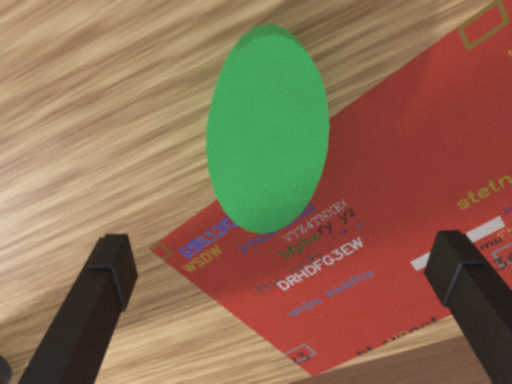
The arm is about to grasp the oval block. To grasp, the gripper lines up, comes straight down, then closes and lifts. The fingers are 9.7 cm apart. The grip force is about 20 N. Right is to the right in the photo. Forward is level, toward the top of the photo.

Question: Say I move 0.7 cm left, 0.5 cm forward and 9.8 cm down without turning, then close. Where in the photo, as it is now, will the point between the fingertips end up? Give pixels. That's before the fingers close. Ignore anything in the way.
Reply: (255, 127)

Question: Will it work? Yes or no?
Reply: Yes

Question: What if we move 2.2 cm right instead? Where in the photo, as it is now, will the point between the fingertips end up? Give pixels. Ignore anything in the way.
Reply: (349, 253)

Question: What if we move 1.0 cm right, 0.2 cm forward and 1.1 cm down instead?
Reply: (308, 229)

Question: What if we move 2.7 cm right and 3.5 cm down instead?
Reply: (341, 195)

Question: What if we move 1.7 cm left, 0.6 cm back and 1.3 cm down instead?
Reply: (233, 241)
